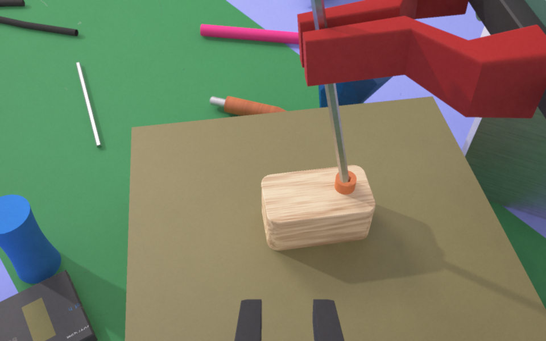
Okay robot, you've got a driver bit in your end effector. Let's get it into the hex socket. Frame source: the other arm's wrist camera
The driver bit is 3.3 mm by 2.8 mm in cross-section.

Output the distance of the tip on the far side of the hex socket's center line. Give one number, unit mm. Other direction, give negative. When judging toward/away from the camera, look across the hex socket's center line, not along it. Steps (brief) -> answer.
Tip at (344, 179), hex socket at (346, 178)
Gap along the axis ≈ 2.1 mm
Pushed straight in, it lands at (344, 183)
Its miss has a component of 5.6 px towards the camera
Scale that way ≈ 2.12 px/mm
Offset = 5.6 / 2.12 = 2.6 mm
Final answer: -2.6
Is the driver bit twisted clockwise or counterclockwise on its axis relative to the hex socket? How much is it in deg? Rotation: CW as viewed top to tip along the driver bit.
Can't tell exactly from this view: probably between 16° clockwise and 18° counterclockwise. I'd look again from closer, or from another side.
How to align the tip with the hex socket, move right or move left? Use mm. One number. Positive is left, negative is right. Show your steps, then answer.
Tip at (344, 179), hex socket at (346, 178)
Gap along the axis ≈ 2.1 mm
Pushed straight in, it lands at (344, 183)
Its miss has a component of 1.2 px left
Scale that way ≈ 2.79 px/mm
Offset = 1.2 / 2.79 = 0.4 mm
Final answer: -0.4
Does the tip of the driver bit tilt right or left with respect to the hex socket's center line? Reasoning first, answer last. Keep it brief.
Tip at (344, 179)
50 mm back along its center line: (327, 69)
If it were straight, that would be at (364, 68)
The difference has a component of 35.9 px left
At about 3.54 px/mm, that's 35.9 / 3.54 = 10.1 mm
Its top leans asin(10.1 / 50) = 12° that way, so its tip points right
Final answer: right
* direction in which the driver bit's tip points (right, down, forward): [0.20, 0.64, 0.74]
